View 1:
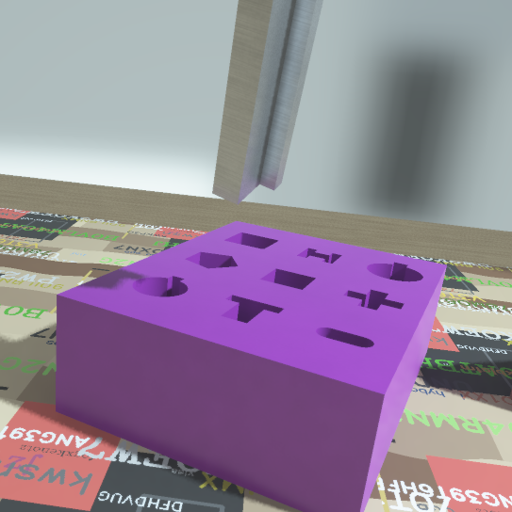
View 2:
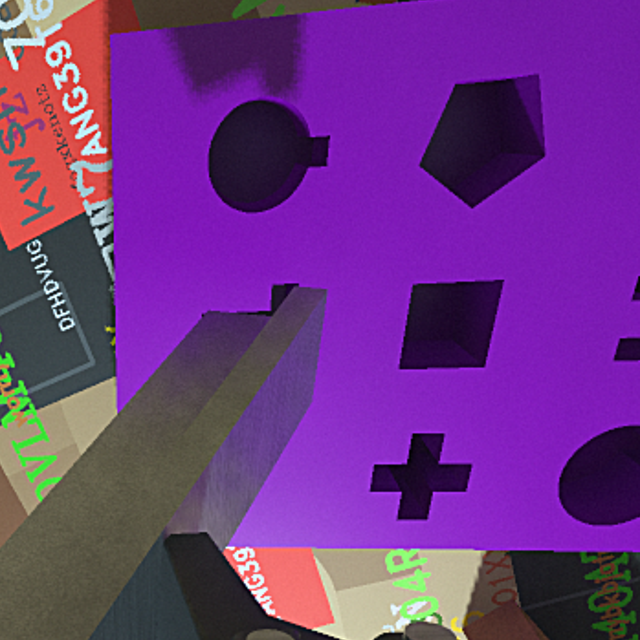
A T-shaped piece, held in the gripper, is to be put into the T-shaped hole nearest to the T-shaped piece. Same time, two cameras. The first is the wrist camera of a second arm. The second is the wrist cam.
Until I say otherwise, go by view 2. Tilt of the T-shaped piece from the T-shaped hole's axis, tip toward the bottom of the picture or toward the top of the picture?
Up

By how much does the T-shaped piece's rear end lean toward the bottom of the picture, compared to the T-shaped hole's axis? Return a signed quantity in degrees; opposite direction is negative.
+13

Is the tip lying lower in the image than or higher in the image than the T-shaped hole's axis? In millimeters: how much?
8.3 mm higher

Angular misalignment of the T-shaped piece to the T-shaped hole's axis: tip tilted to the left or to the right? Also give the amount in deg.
19° right

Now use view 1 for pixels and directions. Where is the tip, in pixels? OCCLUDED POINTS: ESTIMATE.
(240, 185)

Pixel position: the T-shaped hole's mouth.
(246, 310)

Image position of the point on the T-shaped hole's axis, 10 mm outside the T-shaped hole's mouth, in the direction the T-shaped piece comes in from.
(249, 286)

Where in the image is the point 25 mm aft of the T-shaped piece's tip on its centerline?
(251, 123)

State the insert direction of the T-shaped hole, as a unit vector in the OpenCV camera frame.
[-0.10, 0.94, 0.32]

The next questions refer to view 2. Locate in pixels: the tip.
(261, 341)

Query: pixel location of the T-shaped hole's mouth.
(247, 334)

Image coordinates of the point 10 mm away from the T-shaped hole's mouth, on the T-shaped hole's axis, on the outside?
(249, 342)

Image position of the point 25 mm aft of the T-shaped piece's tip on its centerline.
(218, 400)

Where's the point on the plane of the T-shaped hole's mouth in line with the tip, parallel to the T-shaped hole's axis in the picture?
(250, 299)

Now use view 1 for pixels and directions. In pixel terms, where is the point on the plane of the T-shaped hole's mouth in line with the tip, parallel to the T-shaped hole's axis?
(227, 304)
